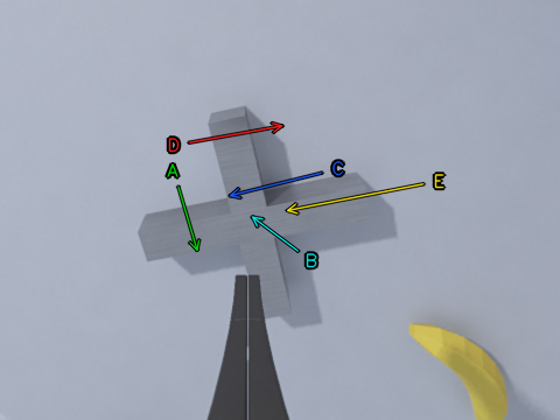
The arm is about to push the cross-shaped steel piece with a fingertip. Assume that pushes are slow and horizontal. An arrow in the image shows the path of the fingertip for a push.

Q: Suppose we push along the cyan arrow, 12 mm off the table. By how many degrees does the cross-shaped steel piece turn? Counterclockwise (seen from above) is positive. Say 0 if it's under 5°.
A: 0
